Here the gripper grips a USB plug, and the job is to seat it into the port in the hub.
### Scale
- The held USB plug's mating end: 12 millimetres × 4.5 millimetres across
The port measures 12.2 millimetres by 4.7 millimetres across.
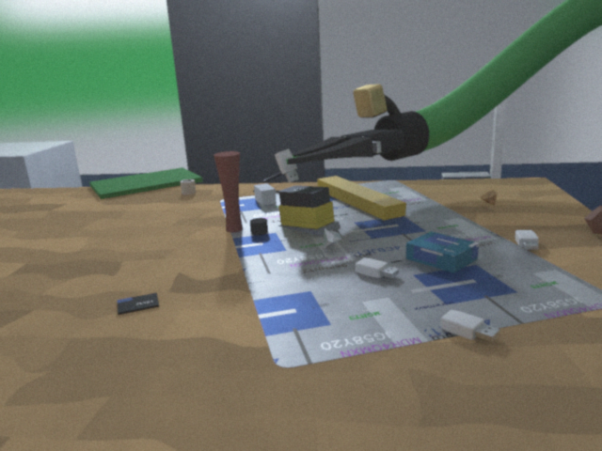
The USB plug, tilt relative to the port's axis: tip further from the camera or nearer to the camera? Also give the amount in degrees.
Nearer, 12°
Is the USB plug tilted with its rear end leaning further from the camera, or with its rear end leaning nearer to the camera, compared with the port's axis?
Further
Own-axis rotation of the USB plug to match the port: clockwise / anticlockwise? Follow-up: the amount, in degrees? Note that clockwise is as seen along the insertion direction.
Hard to tell from this view: probably between 2° anticlockwise and 47° anticlockwise. A closer look or another angle would help.
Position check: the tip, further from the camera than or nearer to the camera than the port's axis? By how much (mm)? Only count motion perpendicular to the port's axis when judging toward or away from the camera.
Hard to tell from this view: somewhere between 11 mm nearer and 14 mm further. A closer look or another angle would help.
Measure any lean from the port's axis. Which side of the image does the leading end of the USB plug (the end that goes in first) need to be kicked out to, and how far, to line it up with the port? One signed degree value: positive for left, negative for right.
15°
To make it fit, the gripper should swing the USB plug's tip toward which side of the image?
Left
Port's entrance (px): [298, 189]
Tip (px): [294, 181]
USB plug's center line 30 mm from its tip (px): [283, 156]
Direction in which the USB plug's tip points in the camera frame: [0.39, 0.92, 0.05]
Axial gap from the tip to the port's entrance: 9 mm
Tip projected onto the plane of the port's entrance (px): [295, 189]
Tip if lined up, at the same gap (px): [297, 181]
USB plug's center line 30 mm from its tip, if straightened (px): [290, 154]
